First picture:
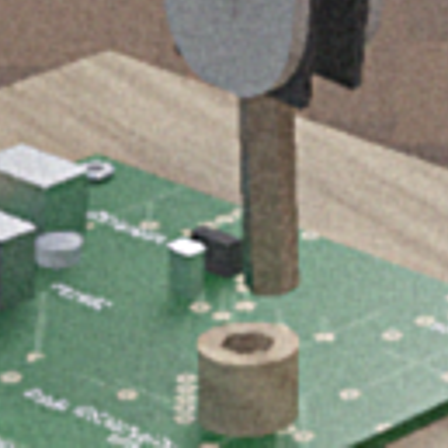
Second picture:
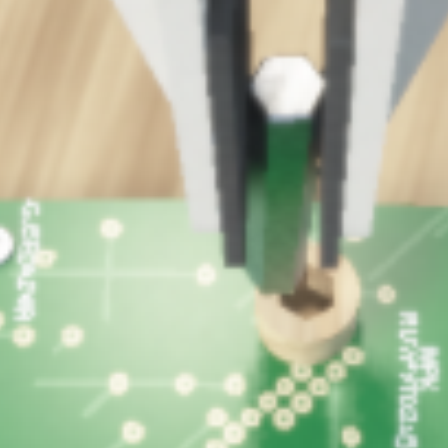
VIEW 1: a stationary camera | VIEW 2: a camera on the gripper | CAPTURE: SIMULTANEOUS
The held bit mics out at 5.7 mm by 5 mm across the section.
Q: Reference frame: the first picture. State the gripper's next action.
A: Twist the held bit 24° anticlockwise, as seen from its tail end. Shift the held bit 2.3 mm to the left and 1.9 mm nearer to the camera. Then guide it straight in.

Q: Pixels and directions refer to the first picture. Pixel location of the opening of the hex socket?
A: (248, 343)

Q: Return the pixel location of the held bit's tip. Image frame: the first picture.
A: (271, 288)

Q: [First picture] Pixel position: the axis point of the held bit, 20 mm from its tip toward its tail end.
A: (266, 103)

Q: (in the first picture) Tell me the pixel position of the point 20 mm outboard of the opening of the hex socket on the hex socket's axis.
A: (249, 157)

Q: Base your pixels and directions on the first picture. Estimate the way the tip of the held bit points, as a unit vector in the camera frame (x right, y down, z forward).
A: [-0.02, 0.96, 0.26]

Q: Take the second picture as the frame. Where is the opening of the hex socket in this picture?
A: (306, 291)

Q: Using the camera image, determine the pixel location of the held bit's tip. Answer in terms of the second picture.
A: (275, 270)

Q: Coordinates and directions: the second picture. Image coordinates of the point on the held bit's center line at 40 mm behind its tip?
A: (286, 89)

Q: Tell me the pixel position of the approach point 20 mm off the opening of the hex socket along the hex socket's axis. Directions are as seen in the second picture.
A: (309, 215)

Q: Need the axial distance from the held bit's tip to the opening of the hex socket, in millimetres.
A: 5.0 mm

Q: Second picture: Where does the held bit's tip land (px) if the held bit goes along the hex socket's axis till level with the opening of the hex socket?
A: (275, 288)

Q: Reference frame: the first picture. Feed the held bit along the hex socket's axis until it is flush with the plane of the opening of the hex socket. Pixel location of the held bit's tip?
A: (271, 334)
